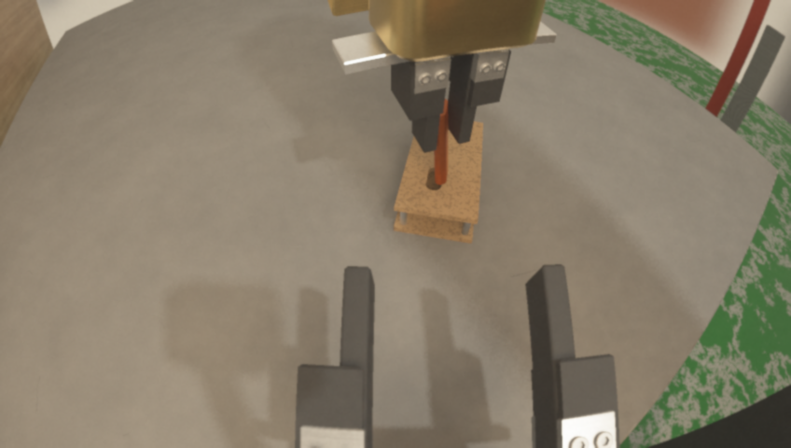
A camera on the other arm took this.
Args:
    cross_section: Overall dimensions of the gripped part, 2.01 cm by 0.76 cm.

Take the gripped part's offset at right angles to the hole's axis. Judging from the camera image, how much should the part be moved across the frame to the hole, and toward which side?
4.1 mm toward the left

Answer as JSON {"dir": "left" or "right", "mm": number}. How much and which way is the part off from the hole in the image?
{"dir": "right", "mm": 4.1}

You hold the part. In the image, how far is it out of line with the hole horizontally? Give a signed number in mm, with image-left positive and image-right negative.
-4.1 mm

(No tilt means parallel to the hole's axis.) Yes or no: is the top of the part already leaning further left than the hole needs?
yes

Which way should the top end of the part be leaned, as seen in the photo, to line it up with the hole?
Right

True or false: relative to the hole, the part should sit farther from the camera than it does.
True

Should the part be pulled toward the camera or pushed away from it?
pushed

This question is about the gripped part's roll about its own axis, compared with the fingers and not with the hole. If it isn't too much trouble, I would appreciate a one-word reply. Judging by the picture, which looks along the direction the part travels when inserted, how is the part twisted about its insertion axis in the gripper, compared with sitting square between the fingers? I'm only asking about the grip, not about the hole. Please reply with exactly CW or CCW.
CW
